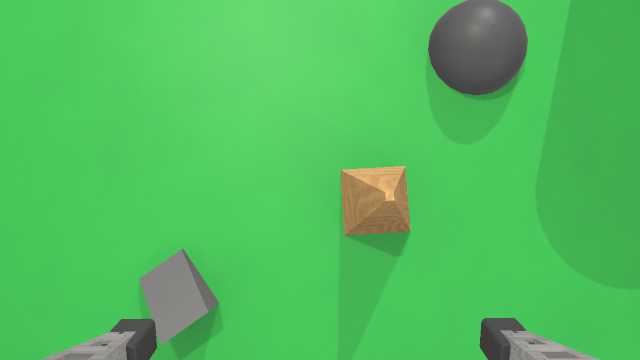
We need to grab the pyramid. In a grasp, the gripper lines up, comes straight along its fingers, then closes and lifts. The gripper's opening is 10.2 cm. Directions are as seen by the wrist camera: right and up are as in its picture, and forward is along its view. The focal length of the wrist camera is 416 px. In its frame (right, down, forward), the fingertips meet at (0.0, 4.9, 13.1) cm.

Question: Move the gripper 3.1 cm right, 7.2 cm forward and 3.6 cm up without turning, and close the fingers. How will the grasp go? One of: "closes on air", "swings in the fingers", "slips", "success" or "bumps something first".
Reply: success
